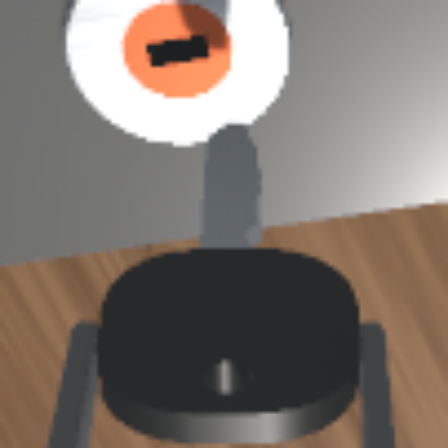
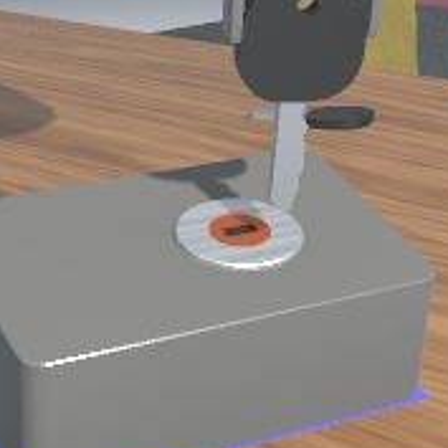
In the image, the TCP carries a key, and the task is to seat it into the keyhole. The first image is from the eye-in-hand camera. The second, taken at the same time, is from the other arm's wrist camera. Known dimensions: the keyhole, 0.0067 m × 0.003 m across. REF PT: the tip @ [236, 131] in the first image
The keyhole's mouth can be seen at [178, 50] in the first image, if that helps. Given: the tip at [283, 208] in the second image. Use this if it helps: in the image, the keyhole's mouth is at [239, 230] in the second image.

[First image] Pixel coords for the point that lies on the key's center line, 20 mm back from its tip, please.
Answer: [232, 242]
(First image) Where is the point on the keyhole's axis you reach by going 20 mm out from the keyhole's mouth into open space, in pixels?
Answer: [166, 152]
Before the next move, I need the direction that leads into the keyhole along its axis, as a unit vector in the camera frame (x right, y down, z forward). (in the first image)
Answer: [0.02, -0.61, 0.79]
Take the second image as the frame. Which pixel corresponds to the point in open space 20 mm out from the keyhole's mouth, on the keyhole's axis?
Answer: [246, 139]
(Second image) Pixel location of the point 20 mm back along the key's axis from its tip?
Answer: [293, 114]
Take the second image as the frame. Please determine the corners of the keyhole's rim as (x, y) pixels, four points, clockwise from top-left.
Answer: [220, 229], [252, 223], [258, 231], [227, 237]
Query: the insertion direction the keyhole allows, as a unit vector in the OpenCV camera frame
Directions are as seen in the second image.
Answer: [-0.12, 0.85, 0.51]
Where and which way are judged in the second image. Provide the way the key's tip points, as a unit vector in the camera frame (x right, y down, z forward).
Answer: [-0.13, 0.85, 0.50]
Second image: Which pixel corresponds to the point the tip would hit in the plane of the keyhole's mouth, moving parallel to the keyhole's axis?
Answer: [280, 242]
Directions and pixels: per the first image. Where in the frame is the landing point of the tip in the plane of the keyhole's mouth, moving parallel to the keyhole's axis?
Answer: [238, 94]
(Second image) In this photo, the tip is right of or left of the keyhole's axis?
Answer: Right
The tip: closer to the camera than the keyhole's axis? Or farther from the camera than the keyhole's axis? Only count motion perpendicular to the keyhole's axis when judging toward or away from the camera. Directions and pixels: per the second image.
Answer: Closer
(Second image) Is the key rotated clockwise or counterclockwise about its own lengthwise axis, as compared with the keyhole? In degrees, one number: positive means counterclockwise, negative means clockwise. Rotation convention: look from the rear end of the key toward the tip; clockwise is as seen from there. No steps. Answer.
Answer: -10
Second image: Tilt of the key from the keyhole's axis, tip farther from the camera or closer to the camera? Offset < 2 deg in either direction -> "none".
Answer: none
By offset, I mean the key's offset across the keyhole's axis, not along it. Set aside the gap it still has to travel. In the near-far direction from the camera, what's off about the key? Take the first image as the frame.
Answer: It's too far from the camera.
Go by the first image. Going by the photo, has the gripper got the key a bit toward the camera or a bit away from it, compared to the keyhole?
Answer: A bit away from the camera, 5 mm.
